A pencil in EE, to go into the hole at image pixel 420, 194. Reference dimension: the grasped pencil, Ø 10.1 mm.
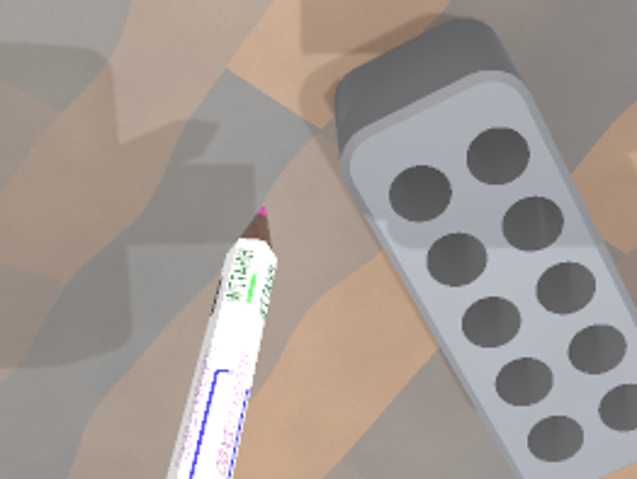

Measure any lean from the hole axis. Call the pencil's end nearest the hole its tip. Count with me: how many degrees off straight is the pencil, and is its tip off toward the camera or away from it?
9 degrees, toward the camera.

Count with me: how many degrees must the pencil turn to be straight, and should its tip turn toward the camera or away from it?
9 degrees, away from the camera.

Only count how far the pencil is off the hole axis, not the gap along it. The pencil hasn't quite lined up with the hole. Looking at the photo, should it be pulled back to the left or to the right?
It should be pulled back to the right.

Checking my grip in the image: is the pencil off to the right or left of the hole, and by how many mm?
Left, 33.6 mm

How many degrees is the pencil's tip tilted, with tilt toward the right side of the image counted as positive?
8°

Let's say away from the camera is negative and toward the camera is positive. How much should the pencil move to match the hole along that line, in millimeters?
-4.4 mm

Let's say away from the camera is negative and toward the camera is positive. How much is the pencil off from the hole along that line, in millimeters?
+4.4 mm

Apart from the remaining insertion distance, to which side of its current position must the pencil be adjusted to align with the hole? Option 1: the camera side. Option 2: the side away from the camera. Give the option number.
2
